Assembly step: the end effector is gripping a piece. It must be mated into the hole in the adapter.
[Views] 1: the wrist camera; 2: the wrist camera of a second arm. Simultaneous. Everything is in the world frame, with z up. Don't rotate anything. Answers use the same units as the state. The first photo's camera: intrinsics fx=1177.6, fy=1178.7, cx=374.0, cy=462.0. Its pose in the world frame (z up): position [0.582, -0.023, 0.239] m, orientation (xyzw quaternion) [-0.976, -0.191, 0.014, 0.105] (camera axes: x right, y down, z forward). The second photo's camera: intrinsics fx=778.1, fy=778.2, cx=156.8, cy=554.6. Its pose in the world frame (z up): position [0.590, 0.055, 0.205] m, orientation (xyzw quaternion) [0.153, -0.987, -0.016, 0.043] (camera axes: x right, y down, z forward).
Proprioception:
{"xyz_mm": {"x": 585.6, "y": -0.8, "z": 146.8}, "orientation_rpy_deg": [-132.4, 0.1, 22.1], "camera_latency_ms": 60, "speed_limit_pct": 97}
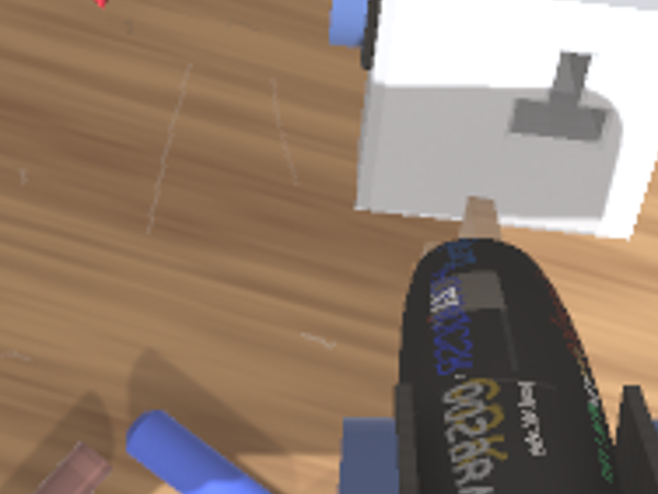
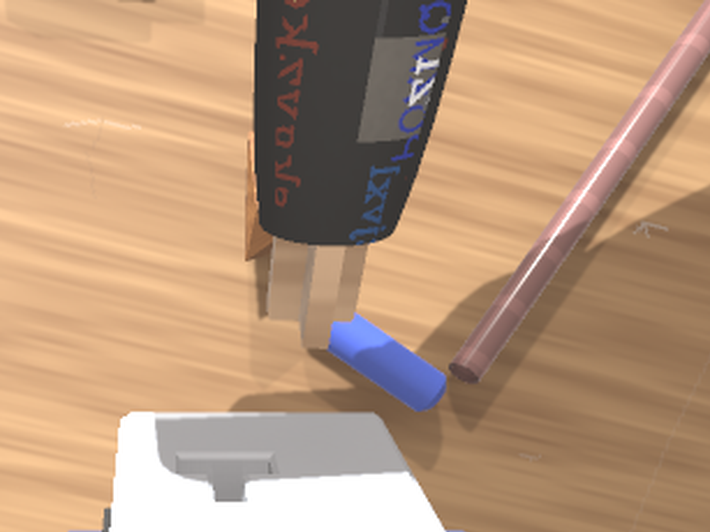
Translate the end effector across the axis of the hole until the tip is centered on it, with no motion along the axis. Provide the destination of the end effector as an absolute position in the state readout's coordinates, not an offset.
{"x": 593.4, "y": 7.3, "z": 154.7}
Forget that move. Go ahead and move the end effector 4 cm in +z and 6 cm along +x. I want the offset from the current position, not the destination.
{"x": 60.0, "y": 0.0, "z": 40.0}
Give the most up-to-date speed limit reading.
97%
